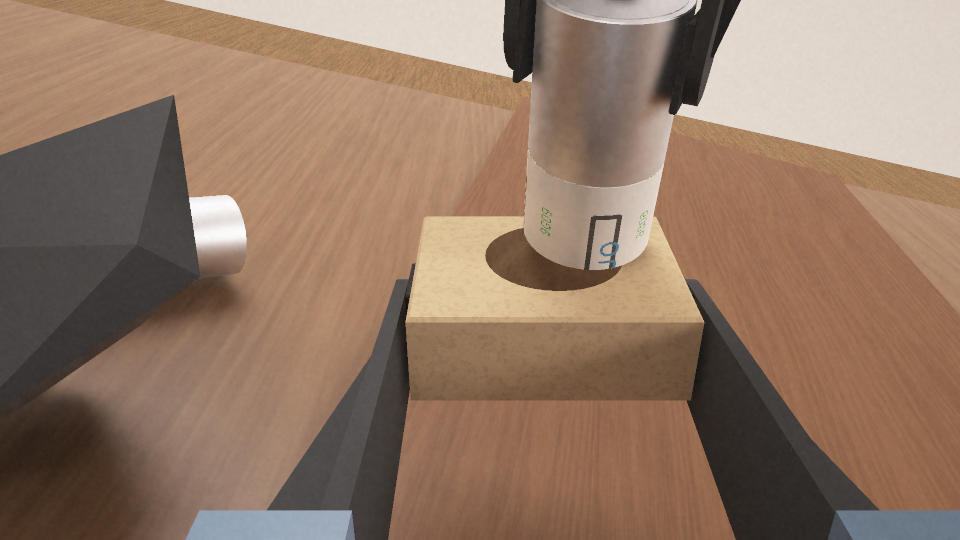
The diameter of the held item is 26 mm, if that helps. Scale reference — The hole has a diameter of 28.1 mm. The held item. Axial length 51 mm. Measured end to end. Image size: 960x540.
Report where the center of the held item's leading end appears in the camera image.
(585, 230)
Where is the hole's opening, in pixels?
(553, 255)
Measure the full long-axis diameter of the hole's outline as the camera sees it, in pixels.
137
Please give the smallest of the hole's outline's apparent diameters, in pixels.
65
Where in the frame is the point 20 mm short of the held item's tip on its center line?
(596, 147)
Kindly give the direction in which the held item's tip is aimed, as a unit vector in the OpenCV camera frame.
[-0.02, 0.75, 0.66]
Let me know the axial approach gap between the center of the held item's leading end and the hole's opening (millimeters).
3
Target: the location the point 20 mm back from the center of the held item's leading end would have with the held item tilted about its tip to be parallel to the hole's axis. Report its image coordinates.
(592, 138)
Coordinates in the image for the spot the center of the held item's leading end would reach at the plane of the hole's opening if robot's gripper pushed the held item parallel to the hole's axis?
(584, 244)
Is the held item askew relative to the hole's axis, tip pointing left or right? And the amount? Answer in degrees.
2.3° left
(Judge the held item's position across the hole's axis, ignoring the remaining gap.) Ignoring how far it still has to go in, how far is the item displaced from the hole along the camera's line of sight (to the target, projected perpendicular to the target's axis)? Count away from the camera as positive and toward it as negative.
+6 mm
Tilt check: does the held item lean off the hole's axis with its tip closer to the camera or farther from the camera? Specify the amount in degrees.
11.7° farther
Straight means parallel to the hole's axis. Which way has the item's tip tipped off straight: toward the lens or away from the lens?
Away from the lens, by 11.7°.
